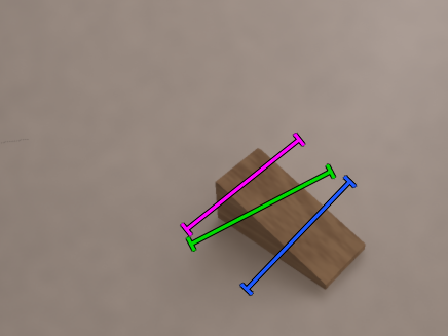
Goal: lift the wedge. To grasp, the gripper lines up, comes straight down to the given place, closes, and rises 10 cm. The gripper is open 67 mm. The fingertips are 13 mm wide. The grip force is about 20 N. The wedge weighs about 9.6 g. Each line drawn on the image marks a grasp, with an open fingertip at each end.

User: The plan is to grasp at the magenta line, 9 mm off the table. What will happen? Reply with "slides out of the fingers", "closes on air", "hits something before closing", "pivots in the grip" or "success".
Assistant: success
